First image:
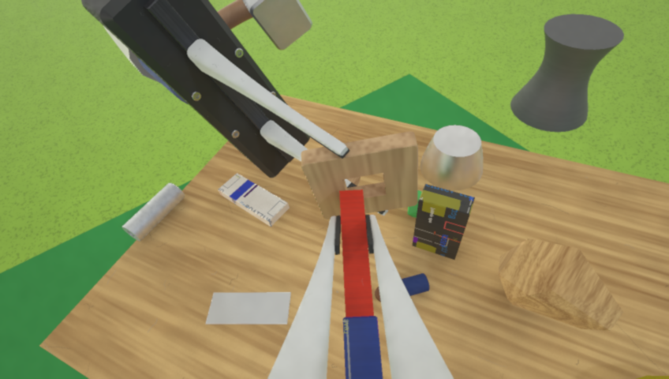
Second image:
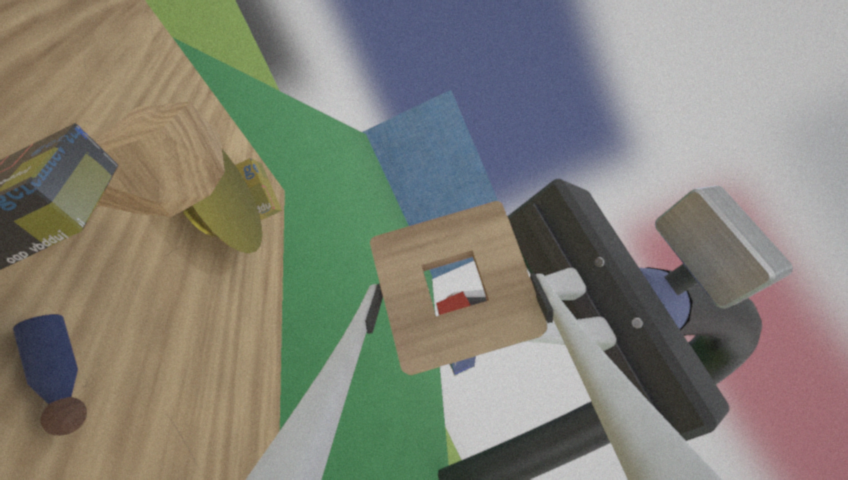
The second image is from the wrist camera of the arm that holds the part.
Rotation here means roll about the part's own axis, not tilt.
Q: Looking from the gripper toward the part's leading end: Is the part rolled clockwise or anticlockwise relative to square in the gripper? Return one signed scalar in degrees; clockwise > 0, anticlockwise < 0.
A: -13
